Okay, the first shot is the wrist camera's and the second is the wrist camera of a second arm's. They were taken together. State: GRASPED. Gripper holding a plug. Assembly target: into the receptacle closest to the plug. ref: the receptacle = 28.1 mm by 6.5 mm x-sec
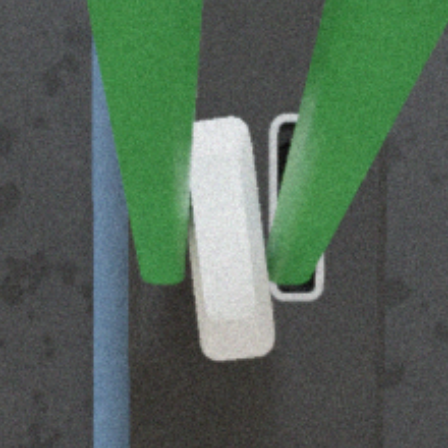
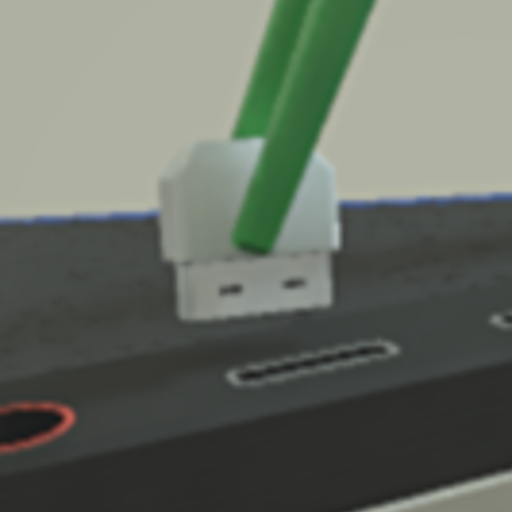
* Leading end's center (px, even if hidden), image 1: [234, 246]
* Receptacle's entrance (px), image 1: [296, 207]
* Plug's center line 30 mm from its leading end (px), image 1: [222, 236]
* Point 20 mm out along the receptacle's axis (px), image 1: [317, 208]
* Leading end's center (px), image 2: [257, 312]
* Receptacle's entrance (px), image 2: [314, 362]
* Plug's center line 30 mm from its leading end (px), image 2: [245, 143]
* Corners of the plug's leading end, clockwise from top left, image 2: [178, 319], [319, 302], [334, 305], [190, 322]
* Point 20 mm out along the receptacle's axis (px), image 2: [301, 252]
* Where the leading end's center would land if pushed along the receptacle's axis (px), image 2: [263, 353]
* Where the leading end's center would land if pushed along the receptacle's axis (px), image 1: [230, 244]

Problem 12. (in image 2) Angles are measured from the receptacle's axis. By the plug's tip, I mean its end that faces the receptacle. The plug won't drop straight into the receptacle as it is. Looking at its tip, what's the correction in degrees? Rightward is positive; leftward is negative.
+3°

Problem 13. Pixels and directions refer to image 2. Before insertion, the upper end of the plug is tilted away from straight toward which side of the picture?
Right

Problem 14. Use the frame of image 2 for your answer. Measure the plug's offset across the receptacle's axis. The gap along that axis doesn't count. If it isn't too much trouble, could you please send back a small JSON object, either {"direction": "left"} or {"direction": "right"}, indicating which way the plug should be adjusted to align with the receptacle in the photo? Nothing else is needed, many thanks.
{"direction": "right"}

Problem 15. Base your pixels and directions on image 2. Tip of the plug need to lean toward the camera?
No

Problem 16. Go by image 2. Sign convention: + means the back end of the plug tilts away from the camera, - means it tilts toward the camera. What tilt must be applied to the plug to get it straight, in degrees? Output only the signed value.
-9

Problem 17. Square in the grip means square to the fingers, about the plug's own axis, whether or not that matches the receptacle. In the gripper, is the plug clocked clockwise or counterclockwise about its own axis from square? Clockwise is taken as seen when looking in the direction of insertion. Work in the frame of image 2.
Counterclockwise

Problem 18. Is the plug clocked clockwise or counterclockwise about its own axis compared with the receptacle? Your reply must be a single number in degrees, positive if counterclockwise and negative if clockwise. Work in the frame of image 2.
7

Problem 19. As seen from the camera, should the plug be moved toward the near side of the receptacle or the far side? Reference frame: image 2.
near

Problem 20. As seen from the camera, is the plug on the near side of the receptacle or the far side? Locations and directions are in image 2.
far

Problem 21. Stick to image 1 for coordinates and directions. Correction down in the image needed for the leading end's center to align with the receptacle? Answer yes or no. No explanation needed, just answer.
No

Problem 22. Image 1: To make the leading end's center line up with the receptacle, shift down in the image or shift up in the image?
Up

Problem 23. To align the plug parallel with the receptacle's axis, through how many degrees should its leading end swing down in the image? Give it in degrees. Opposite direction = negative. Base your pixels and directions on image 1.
-5

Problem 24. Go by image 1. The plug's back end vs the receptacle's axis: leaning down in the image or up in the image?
Up
